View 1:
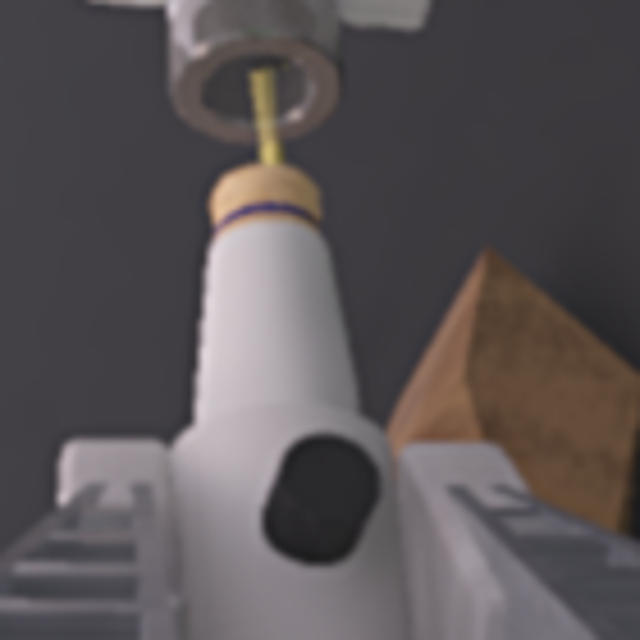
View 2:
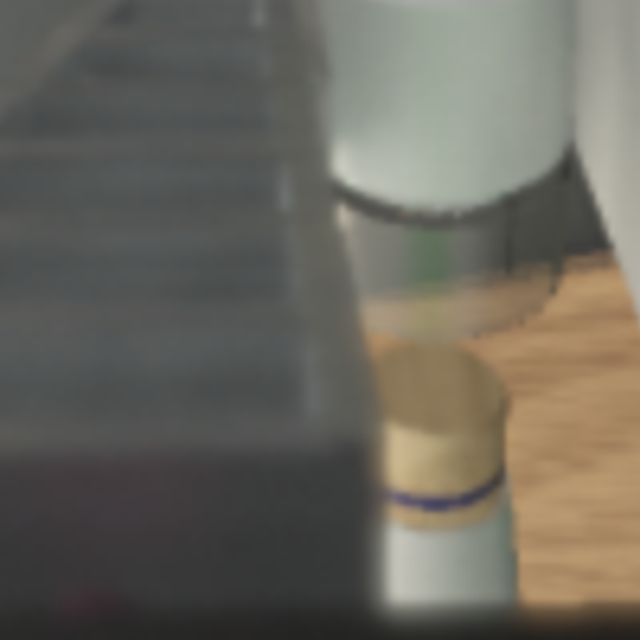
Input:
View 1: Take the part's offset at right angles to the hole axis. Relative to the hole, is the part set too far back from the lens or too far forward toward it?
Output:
Too far back from the lens, 2.4 mm.
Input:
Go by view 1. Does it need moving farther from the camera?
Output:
No.
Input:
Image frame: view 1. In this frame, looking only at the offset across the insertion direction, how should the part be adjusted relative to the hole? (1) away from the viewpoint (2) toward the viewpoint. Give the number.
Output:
2
